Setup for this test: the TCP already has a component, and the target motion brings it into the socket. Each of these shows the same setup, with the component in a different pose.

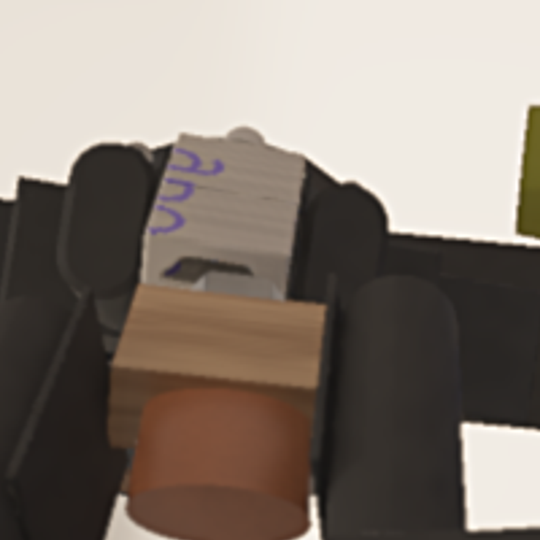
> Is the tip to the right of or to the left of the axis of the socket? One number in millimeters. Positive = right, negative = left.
2.5
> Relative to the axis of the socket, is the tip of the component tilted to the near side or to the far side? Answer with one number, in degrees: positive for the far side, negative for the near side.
7
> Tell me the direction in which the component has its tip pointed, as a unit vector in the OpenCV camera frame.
[-0.09, -0.52, 0.85]

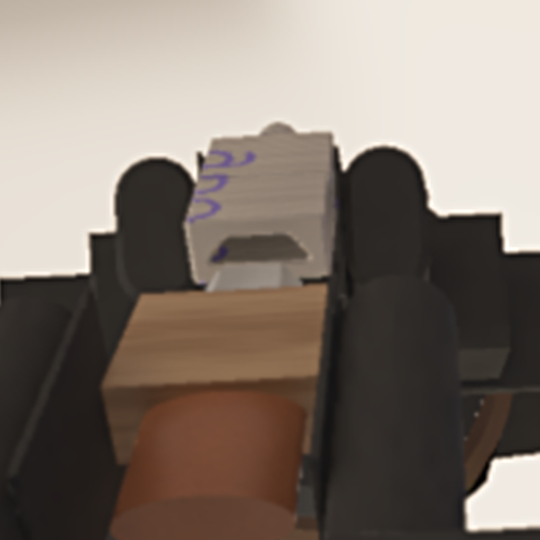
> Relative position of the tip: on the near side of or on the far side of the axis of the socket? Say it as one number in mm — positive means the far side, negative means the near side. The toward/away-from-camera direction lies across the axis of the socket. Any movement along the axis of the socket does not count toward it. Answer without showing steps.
-0.2
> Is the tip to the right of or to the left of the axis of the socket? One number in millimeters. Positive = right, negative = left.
0.0
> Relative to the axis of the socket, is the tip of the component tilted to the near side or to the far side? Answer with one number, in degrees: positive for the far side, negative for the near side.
0
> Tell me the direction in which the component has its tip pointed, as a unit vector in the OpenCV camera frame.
[-0.02, -0.56, 0.83]

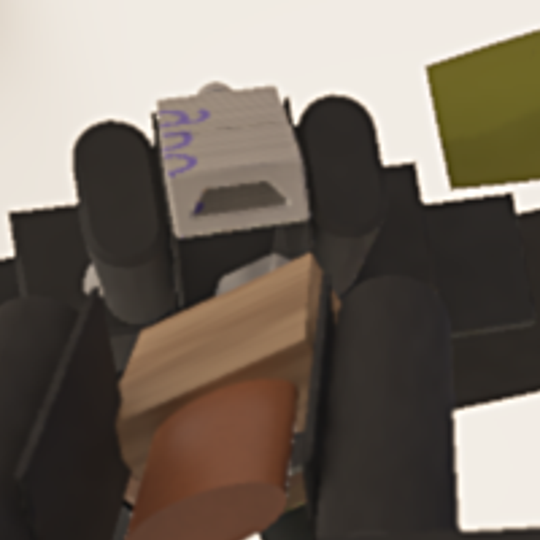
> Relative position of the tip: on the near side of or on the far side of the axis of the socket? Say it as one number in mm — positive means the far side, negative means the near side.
2.7
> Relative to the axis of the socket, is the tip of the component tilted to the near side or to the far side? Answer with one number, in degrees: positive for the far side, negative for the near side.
2
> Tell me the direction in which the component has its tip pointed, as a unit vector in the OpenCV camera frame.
[-0.02, -0.56, 0.83]
